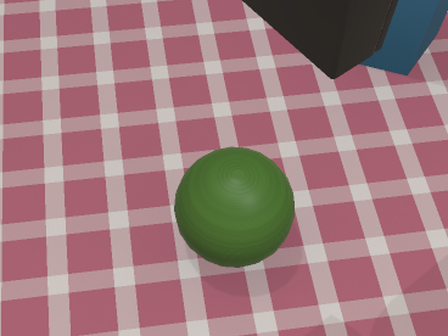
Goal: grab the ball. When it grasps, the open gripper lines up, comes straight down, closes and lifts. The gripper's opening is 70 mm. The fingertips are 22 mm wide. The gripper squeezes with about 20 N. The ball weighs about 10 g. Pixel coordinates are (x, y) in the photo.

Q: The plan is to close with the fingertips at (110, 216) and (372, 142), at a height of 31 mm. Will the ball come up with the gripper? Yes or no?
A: No
